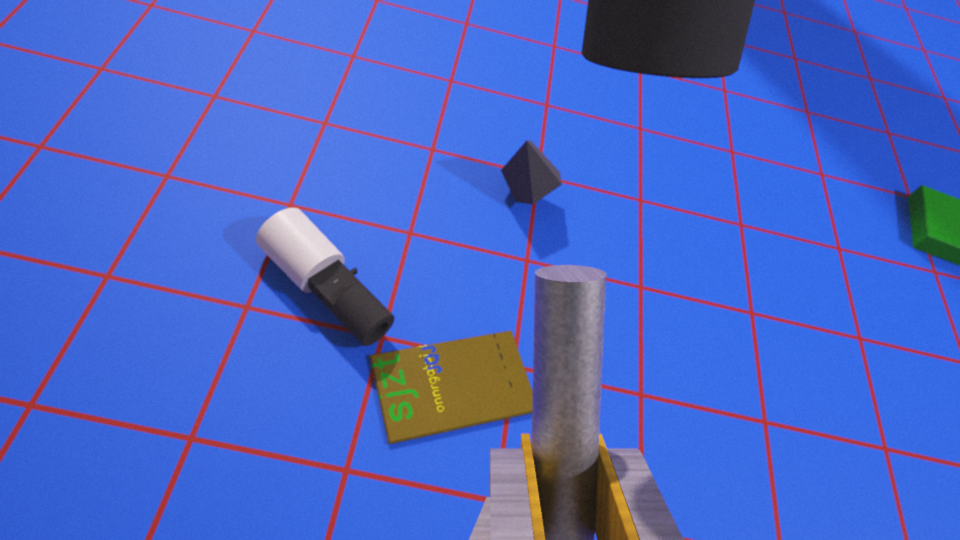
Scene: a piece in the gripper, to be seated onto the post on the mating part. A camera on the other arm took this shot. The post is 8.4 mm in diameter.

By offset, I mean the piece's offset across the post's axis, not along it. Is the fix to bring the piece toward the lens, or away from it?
Away from the lens, 3 mm.
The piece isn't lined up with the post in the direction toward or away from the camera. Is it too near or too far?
Too near
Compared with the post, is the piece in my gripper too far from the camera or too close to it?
It's too close to the camera.
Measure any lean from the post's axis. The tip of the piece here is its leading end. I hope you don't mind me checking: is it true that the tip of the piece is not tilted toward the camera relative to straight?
Yes
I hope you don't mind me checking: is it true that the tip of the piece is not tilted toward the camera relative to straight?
Yes
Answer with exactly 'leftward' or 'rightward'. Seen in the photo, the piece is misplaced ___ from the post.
rightward
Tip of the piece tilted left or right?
Left
